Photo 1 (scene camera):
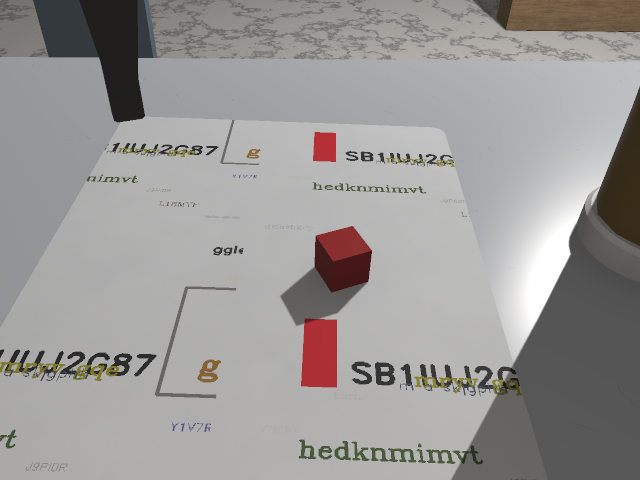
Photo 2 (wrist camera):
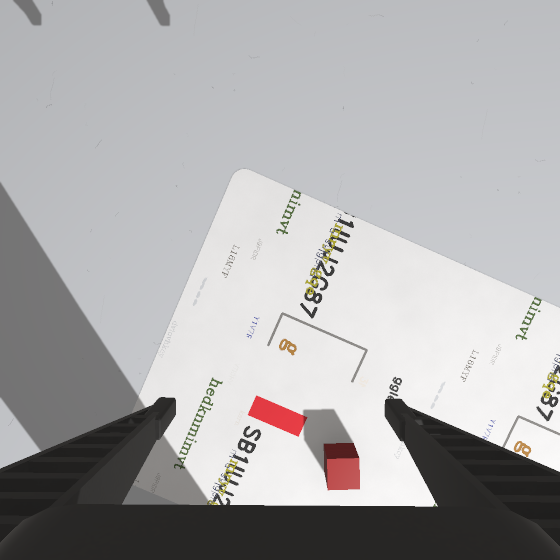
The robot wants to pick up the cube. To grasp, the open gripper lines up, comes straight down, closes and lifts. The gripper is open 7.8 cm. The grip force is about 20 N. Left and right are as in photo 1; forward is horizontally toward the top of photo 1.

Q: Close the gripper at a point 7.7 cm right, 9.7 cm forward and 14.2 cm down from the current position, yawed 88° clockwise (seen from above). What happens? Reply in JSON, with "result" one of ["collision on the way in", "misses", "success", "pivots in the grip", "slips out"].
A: {"result": "misses"}
